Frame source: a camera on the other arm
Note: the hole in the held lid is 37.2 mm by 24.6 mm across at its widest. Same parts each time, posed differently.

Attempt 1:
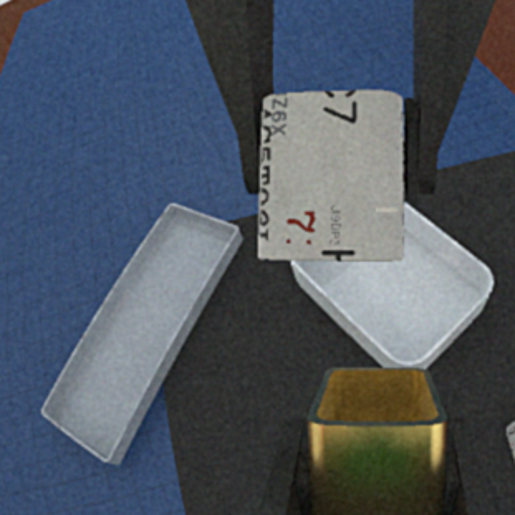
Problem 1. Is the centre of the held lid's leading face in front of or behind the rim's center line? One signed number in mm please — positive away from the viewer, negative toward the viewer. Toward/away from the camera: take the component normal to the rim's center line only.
+12.7
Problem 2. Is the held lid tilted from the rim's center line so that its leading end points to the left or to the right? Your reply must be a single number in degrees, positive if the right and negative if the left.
0
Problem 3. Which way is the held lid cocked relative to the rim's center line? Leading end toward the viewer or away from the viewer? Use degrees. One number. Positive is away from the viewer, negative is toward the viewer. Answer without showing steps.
0
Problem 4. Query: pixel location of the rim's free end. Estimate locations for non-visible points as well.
(377, 391)
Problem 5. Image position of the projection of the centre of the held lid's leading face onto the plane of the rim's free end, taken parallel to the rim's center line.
(341, 373)

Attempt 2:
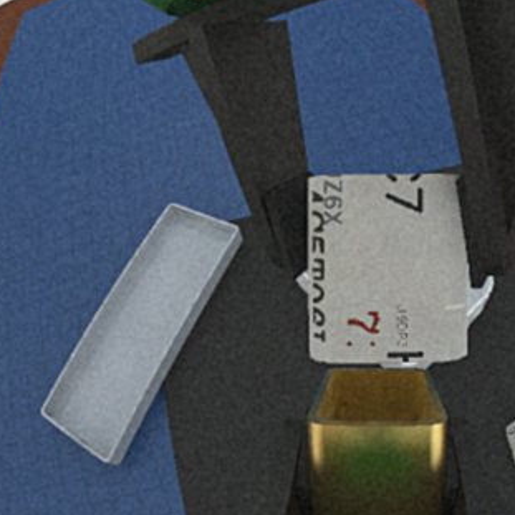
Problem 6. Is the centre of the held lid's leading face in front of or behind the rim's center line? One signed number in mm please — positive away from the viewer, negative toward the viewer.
+5.5
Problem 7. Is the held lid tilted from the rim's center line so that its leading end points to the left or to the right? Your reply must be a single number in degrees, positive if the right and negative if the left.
+1
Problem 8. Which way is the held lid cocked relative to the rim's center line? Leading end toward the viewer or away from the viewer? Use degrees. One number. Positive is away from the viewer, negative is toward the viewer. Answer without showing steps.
0
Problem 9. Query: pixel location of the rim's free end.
(377, 391)
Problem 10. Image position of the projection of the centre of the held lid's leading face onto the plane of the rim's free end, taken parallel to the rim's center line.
(385, 383)

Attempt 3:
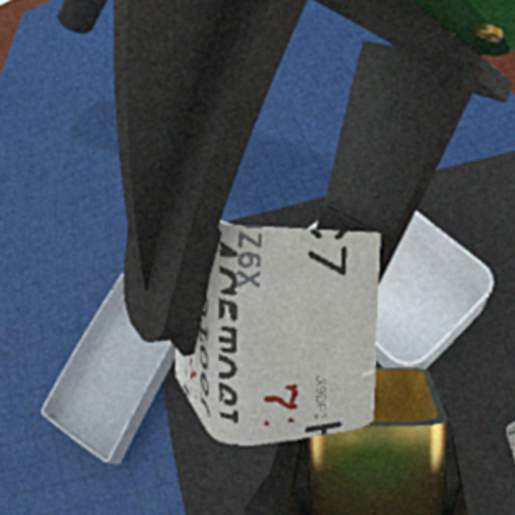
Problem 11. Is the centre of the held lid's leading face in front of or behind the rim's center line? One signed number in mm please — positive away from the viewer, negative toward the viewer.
-5.0
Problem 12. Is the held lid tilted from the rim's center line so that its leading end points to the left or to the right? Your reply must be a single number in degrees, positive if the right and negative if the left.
-2
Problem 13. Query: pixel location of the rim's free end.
(377, 391)
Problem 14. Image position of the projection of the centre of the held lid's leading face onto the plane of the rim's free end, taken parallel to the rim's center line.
(262, 400)

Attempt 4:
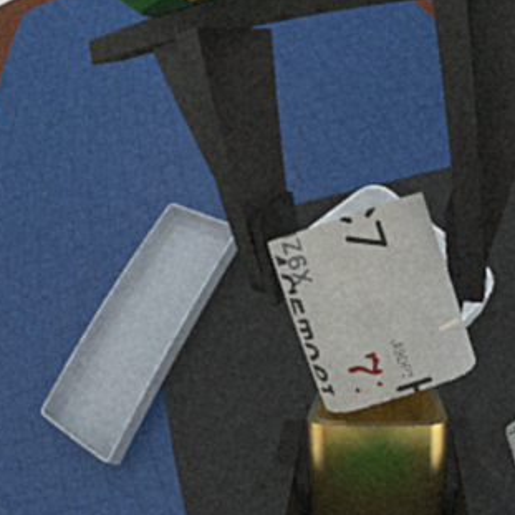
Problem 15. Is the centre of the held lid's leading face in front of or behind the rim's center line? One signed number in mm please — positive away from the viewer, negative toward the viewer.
+4.9
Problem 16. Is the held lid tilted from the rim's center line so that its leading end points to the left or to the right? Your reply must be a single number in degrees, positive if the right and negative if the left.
+18
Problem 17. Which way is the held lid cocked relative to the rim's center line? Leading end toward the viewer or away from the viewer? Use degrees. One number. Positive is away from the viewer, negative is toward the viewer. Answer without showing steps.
+3
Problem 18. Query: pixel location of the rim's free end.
(377, 391)
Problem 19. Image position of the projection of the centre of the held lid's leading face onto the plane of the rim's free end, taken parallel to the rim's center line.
(396, 384)

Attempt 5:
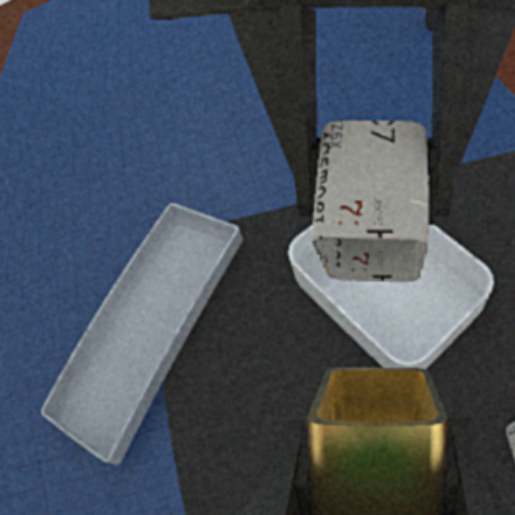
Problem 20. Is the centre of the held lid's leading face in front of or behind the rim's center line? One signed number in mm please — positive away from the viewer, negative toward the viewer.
+32.6
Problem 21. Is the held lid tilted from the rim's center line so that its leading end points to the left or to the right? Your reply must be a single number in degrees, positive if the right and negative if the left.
-2
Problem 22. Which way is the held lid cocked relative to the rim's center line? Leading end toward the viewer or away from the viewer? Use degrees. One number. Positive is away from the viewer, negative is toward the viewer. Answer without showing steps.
-19
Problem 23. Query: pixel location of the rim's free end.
(377, 391)
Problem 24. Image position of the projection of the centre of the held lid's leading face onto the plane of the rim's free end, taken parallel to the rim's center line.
(371, 353)

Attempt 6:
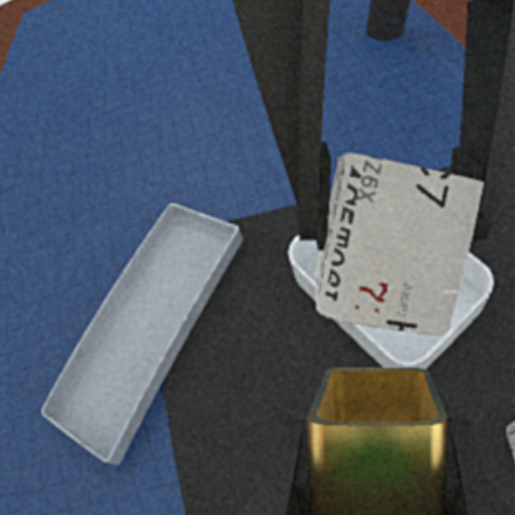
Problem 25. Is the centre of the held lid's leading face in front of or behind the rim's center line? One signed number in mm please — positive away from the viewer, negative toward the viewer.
+17.5
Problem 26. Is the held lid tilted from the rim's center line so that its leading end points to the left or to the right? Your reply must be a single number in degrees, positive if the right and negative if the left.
-12
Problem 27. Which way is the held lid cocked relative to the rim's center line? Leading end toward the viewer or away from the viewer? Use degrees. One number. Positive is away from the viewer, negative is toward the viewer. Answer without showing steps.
+8
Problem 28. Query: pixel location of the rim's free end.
(377, 391)
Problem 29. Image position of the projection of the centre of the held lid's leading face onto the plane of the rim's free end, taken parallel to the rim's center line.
(374, 368)

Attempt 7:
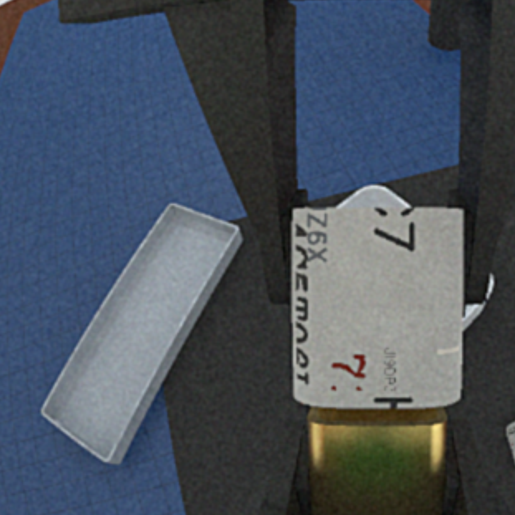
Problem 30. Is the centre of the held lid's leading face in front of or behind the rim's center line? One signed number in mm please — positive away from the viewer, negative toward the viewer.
0.0
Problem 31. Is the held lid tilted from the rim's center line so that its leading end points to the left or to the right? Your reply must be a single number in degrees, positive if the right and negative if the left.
0
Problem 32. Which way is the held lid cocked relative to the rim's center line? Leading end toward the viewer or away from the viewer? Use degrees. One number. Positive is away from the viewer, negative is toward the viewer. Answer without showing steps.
0
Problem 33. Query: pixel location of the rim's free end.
(377, 391)
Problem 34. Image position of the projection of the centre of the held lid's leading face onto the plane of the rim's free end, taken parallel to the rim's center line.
(377, 391)

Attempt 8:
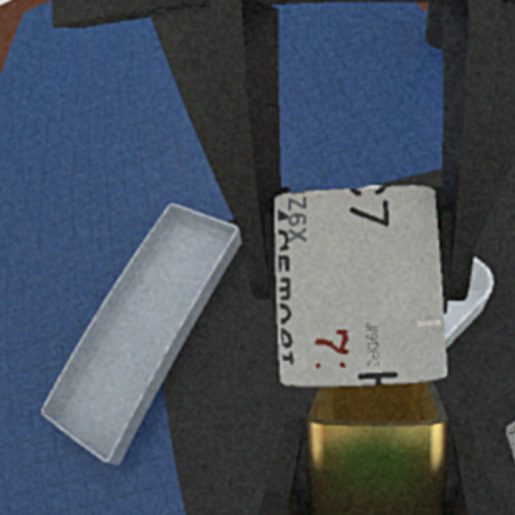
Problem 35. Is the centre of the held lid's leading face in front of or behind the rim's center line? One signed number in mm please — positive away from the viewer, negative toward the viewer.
+0.1
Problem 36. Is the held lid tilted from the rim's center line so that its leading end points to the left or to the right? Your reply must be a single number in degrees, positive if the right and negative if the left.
+3
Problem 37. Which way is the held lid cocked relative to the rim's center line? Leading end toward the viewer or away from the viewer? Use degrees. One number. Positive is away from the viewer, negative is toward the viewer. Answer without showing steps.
-8
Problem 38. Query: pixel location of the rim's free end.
(377, 391)
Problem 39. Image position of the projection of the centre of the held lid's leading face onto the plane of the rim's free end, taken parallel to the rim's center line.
(366, 391)
